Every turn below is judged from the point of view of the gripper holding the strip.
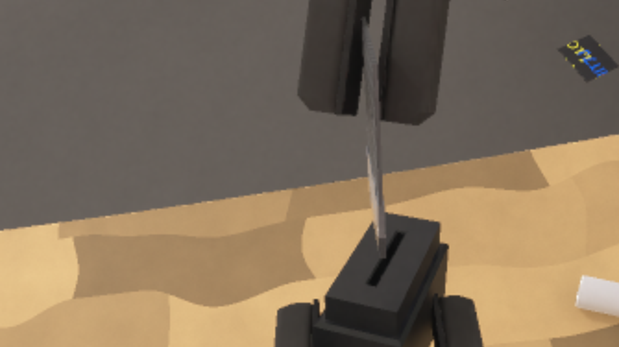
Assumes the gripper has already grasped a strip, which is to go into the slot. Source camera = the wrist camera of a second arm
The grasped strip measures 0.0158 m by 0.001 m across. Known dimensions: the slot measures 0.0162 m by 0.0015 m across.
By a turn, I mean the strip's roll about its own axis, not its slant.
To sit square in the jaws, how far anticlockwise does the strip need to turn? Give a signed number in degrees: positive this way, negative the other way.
-25

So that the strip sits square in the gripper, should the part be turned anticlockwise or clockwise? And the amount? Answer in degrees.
clockwise, 25°
